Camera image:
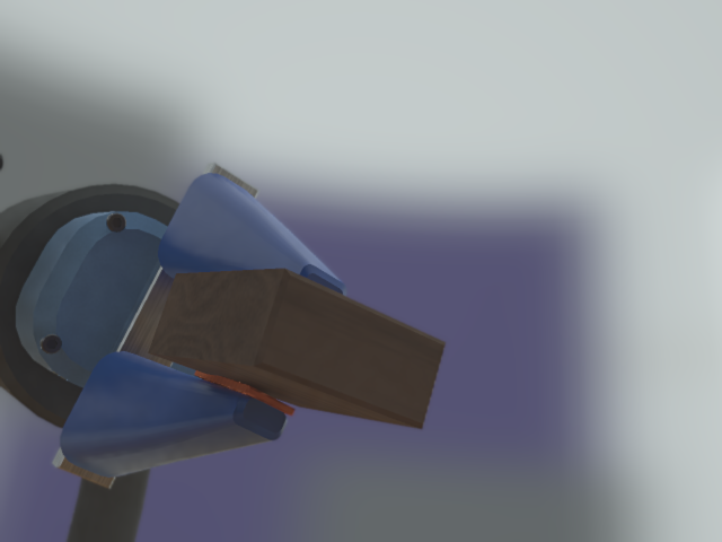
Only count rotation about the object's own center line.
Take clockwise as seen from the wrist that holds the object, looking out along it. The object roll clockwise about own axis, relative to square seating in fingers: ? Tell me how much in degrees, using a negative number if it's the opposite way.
+6
